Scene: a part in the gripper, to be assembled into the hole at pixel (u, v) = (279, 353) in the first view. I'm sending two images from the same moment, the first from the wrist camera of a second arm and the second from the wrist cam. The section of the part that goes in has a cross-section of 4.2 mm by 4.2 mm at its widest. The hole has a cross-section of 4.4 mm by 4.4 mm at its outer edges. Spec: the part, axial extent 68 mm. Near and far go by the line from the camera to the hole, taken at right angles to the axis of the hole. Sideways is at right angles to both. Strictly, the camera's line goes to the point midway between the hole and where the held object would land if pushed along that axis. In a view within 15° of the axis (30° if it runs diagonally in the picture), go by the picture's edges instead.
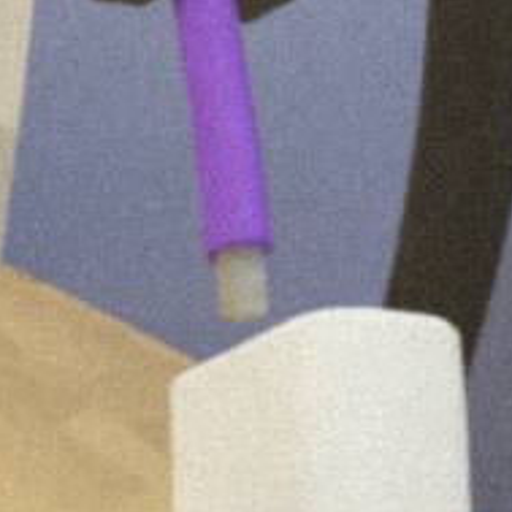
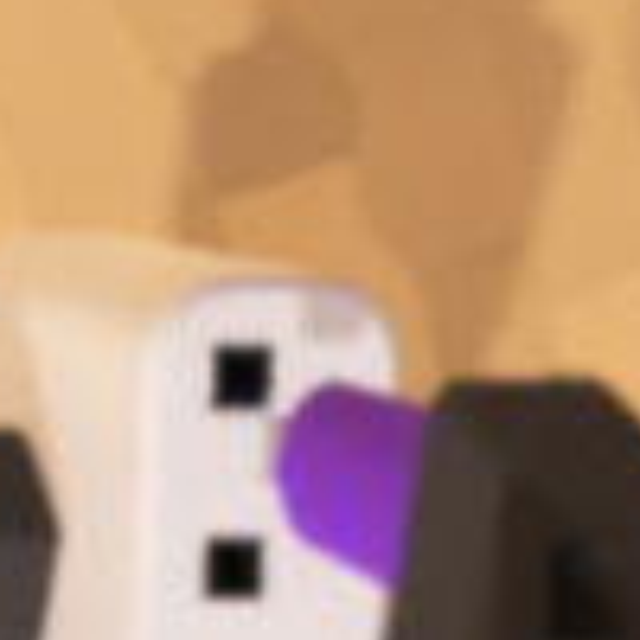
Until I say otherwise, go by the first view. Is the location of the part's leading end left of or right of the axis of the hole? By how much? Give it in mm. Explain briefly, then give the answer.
Leading end at (244, 315), hole at (279, 353)
Gap along the axis ≈ 6.6 mm
Pushed straight in, it lands at (248, 370)
Its miss has a component of 32.3 px left
Scale that way ≈ 8.65 px/mm
Offset = 32.3 / 8.65 = 3.7 mm
=> left, 3.7 mm
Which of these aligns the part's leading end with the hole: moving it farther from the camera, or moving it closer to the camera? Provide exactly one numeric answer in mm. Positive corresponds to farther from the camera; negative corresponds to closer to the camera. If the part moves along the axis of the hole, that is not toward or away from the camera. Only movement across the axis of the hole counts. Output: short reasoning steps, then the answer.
The first view: leading end at (244, 315), hole at (279, 353)
The second view: leading end at (287, 447), hole at (234, 568)
Let g be the gap along the axis, d the offset away from the first view's camera, and s the offset to the right in the first view
s ≈ -3.7 mm
In the first view it looks 4.7 mm out along the axis: 0.98 g - 0.21 d = 4.7
In the second view it looks -8.6 mm across the axis (down is positive): -1.0 d - 0.03 s = -8.6
Solving: g = 6.7 mm, d = 8.7 mm
=> -8.7
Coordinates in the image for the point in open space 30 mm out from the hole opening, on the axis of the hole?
(250, 101)
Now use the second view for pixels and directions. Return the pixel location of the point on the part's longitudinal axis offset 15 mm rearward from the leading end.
(376, 484)
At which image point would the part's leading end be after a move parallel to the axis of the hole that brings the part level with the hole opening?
(253, 433)
